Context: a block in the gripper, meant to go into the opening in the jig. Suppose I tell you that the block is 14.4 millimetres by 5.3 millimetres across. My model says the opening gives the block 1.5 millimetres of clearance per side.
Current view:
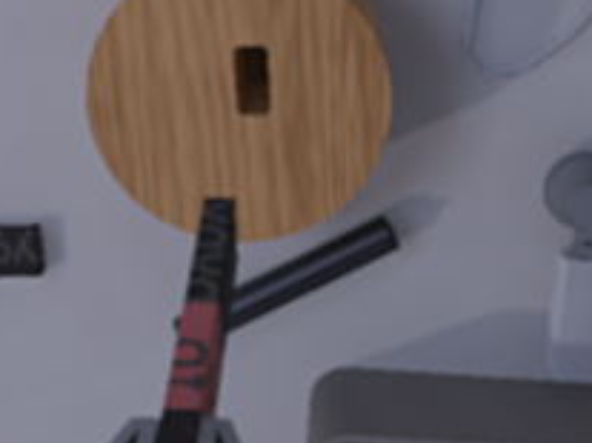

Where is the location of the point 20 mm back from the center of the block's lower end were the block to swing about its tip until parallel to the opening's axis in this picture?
(210, 282)
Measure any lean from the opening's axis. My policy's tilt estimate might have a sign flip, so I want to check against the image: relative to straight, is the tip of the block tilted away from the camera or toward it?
The tip is tilted toward the camera.
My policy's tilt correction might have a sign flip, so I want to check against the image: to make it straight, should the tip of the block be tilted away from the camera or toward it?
The tip should be tilted away from the camera.
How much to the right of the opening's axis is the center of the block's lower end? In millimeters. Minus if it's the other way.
0
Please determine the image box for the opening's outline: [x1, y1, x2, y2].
[231, 44, 272, 116]
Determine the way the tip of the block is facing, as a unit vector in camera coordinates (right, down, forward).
[0.02, -0.56, 0.83]
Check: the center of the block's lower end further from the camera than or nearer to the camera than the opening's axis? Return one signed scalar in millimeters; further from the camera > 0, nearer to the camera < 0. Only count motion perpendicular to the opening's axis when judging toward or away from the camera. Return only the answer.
2
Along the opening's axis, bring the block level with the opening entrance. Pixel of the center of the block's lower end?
(252, 89)
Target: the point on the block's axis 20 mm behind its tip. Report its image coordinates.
(208, 308)
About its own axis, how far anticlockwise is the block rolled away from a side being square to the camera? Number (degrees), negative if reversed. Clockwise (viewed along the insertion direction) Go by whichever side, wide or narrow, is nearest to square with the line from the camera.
10
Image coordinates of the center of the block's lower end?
(221, 230)
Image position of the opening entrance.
(252, 81)
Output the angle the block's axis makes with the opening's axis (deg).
14
